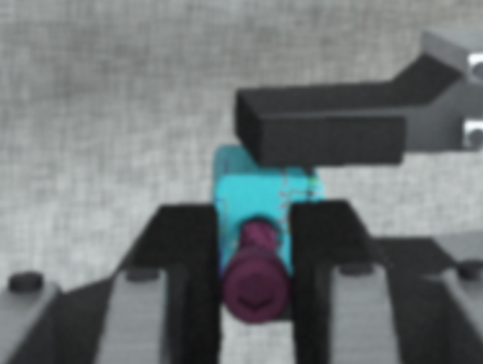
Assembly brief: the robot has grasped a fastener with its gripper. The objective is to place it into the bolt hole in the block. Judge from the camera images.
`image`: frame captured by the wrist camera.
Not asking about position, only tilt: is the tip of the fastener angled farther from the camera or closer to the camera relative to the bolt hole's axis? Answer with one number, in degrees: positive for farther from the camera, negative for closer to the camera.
8

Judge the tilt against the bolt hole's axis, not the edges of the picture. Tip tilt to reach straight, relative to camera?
8° toward the camera.

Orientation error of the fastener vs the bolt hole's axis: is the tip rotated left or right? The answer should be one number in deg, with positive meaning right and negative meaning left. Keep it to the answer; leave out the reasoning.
2

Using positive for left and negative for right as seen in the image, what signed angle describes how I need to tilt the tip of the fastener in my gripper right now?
2°

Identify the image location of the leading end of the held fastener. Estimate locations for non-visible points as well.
(256, 239)

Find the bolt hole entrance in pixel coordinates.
(257, 237)

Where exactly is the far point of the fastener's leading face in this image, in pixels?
(259, 257)

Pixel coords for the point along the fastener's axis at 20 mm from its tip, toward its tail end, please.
(256, 267)

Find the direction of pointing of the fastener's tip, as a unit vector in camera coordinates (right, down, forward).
[0.01, -0.04, 1.00]

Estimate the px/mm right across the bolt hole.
4.8

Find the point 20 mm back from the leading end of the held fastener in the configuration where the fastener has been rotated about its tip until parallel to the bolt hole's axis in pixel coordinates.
(262, 281)

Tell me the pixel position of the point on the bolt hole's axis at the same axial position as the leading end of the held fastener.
(257, 240)

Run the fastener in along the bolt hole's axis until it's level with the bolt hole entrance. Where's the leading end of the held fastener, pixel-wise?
(256, 236)

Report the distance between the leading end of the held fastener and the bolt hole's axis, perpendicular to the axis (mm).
0
